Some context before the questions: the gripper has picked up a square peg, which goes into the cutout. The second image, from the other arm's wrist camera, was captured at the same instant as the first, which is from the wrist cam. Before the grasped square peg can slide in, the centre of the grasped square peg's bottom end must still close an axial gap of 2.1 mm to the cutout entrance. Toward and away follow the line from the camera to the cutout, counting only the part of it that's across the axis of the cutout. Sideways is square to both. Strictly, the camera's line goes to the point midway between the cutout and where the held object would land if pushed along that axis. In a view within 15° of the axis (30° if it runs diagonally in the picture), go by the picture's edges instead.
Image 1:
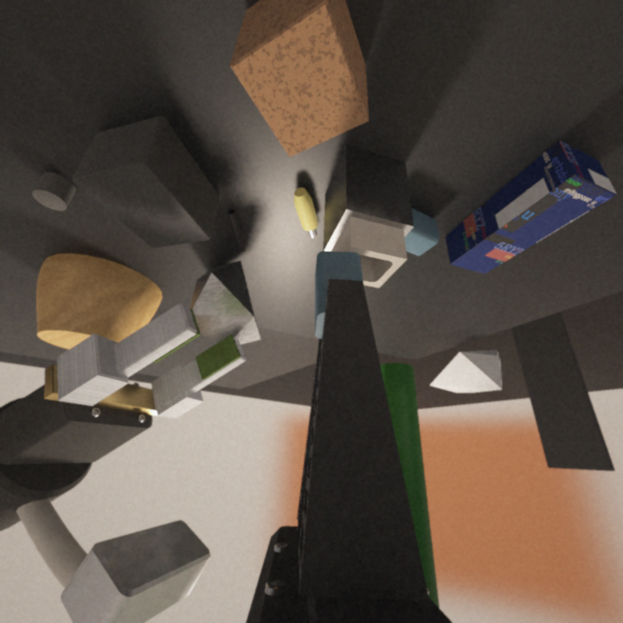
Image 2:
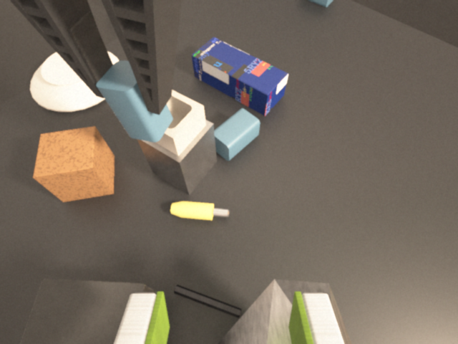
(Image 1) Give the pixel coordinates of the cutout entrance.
x=366, y=269

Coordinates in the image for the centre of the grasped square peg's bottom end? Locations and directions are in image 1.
x=336, y=267

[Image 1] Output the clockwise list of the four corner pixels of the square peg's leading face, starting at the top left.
x=317, y=250, x=361, y=252, x=354, y=281, x=314, y=280

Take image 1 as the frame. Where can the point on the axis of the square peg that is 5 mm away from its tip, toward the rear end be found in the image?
x=337, y=275

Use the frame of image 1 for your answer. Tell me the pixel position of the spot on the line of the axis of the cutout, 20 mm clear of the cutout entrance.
x=367, y=306

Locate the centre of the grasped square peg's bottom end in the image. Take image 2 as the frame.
x=151, y=126

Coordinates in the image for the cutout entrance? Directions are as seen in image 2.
x=169, y=111

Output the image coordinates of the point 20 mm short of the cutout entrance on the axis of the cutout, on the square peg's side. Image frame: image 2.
x=162, y=84

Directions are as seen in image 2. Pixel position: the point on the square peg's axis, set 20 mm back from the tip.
x=135, y=97

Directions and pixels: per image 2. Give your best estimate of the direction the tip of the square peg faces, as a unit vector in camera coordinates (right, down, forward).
[0.16, 0.57, 0.81]

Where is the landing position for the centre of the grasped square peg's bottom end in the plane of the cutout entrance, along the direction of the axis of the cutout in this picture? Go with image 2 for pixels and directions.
x=152, y=129

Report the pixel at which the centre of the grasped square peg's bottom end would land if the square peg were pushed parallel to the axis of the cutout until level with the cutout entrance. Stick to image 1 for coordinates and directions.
x=336, y=263

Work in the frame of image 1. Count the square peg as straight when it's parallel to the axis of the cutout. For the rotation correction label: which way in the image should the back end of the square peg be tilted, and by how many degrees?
Left, 3.5°

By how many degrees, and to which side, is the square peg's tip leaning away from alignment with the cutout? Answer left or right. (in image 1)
3.5 degrees, left

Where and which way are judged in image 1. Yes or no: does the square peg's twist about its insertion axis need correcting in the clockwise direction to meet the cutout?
Yes

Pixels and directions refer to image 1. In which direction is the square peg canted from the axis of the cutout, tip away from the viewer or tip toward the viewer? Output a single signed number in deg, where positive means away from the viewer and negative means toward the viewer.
9.6

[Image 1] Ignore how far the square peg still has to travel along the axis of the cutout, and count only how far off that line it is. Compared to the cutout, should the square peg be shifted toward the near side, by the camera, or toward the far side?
Toward the far side, 5.9 mm.

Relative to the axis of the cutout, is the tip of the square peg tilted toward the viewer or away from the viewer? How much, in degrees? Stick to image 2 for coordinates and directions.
8.0 deg toward
